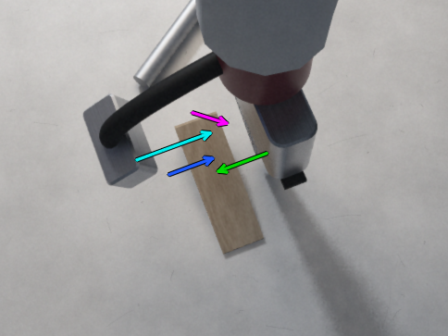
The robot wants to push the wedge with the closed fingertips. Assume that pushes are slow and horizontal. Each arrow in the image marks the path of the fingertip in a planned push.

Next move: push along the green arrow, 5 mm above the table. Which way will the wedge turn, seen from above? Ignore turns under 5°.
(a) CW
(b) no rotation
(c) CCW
b
